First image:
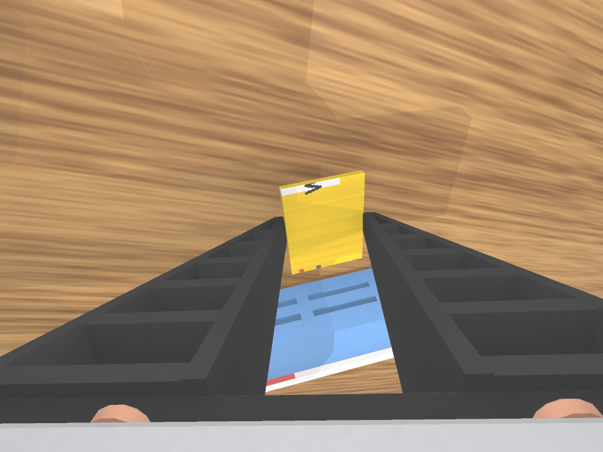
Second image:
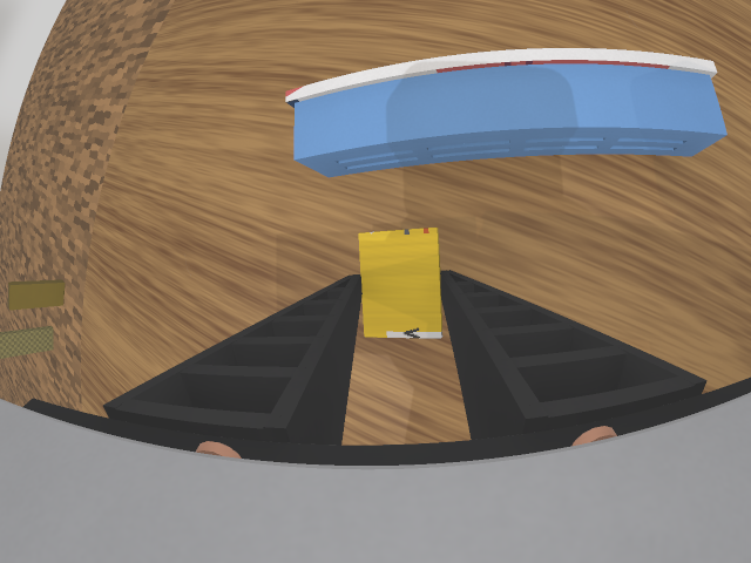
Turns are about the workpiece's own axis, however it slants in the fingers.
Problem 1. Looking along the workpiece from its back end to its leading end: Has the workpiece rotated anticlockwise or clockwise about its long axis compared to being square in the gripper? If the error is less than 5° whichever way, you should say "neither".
anticlockwise
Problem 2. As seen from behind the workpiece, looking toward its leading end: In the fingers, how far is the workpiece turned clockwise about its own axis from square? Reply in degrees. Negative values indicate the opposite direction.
-16
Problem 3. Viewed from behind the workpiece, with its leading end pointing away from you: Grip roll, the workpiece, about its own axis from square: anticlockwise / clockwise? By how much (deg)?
16° anticlockwise
